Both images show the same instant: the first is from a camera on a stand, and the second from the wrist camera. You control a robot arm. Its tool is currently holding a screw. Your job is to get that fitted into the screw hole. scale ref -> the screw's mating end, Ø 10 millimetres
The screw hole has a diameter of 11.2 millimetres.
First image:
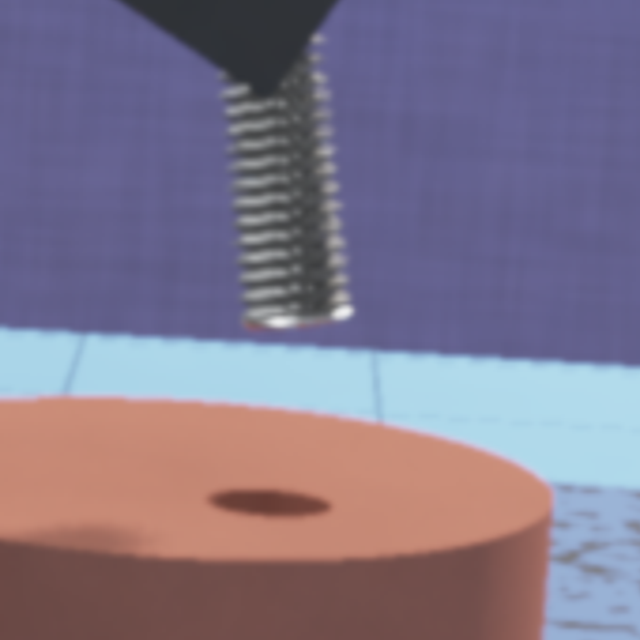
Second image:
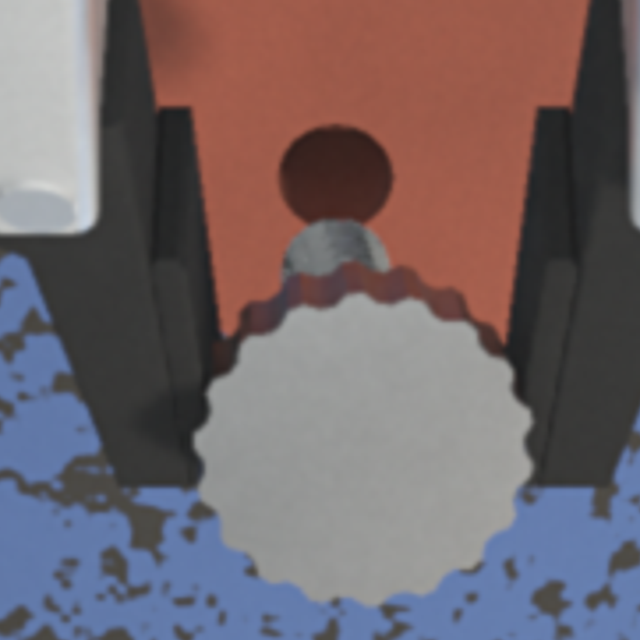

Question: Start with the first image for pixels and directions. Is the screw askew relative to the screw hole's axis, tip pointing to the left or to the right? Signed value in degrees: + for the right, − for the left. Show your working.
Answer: Tip at (296, 321)
10 mm back along its center line: (285, 206)
If it were straight, that would be at (304, 207)
The difference has a component of 18.5 px to the left
At about 11.6 px/mm, that's 18.5 / 11.6 = 1.6 mm
Its tail end leans asin(1.6 / 10) = 9° that way, so its tip points to the right
So: 9
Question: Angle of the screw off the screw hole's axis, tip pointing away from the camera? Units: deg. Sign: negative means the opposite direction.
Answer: -3
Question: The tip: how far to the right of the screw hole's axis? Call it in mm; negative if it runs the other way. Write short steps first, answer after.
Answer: Tip at (296, 321), screw hole at (268, 503)
Gap along the axis ≈ 16.2 mm
Pushed straight in, it lands at (285, 504)
Its miss has a component of 16.8 px to the right
Scale that way ≈ 11.45 px/mm
Offset = 16.8 / 11.45 = 1.5 mm
So: 1.5
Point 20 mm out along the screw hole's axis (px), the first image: (282, 277)
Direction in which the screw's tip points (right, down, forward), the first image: [0.10, 0.99, 0.12]
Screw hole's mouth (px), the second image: (335, 178)
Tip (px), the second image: (334, 269)
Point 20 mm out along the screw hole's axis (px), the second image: (335, 274)
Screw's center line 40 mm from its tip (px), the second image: (362, 445)
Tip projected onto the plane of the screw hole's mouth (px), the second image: (335, 192)
